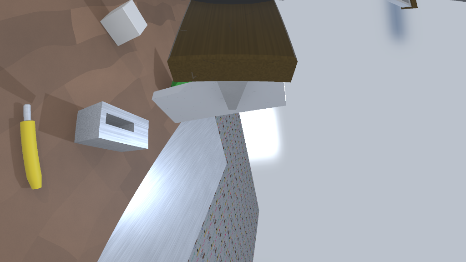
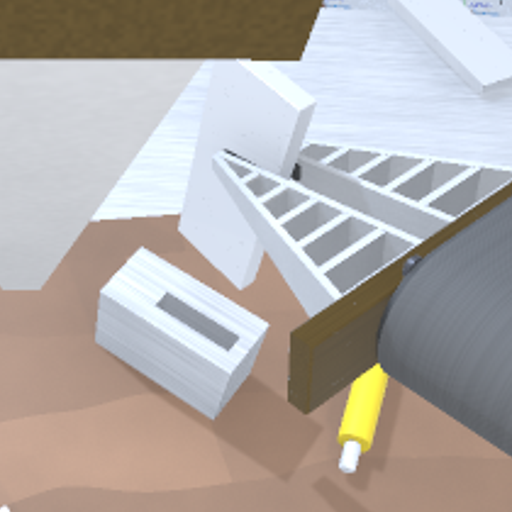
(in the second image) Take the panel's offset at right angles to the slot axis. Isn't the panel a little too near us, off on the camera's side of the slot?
Yes
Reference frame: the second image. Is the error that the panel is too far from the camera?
No
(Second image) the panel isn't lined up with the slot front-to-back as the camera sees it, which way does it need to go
back, away from the camera
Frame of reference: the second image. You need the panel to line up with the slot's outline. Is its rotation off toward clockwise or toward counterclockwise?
It's off toward clockwise.
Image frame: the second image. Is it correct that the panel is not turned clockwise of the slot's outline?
No
